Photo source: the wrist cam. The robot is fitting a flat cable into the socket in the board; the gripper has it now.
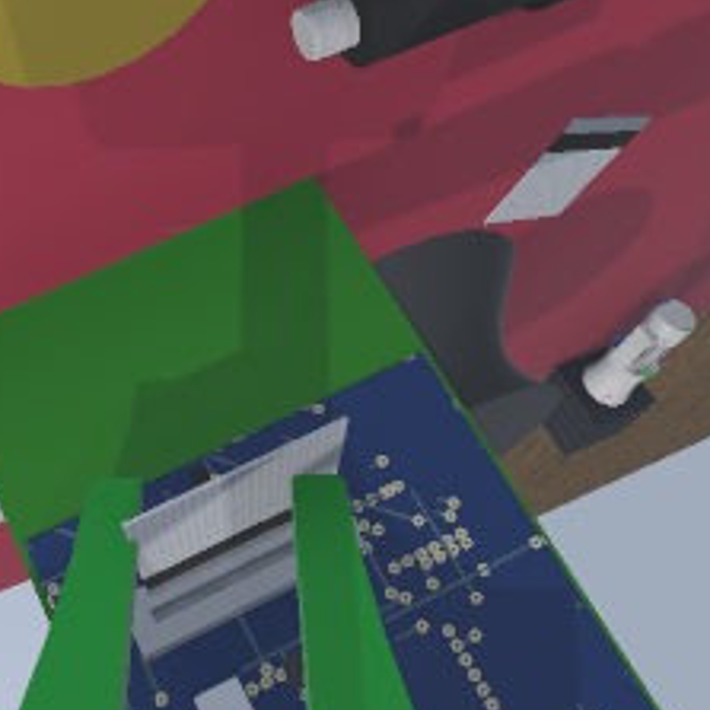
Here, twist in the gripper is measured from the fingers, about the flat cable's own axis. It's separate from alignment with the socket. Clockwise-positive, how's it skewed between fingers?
-26°

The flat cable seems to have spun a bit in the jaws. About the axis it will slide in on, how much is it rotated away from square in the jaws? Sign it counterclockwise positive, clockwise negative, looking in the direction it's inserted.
26°

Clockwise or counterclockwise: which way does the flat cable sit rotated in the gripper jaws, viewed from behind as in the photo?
Counterclockwise
